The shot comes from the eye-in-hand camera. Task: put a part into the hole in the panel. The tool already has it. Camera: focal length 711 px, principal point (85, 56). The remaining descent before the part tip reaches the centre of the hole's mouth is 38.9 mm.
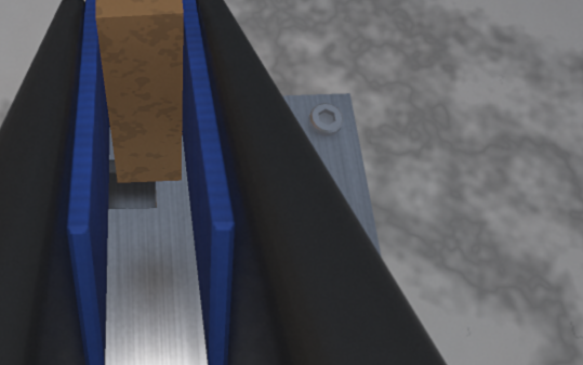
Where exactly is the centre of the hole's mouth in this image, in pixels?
(130, 183)
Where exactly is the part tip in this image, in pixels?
(148, 153)
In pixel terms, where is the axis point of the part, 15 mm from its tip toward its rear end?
(144, 86)
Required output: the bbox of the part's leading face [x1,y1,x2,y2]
[116, 126, 181, 182]
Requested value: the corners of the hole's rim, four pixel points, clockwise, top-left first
(104, 160), (153, 159), (156, 207), (105, 208)
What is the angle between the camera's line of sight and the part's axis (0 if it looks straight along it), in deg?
30.4°
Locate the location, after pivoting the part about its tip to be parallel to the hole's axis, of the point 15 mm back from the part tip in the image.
(145, 106)
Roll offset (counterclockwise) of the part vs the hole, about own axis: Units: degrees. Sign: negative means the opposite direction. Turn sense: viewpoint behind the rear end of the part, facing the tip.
0.3
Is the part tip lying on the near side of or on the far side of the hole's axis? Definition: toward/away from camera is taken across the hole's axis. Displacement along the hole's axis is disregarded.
near side
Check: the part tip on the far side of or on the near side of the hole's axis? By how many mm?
near side, 9.2 mm
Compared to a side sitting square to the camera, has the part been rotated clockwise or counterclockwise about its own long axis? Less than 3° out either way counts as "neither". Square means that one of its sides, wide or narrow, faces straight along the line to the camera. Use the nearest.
neither
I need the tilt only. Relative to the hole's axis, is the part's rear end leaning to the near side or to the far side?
far side
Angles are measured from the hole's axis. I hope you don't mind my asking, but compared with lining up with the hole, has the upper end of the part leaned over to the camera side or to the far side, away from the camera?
Far side
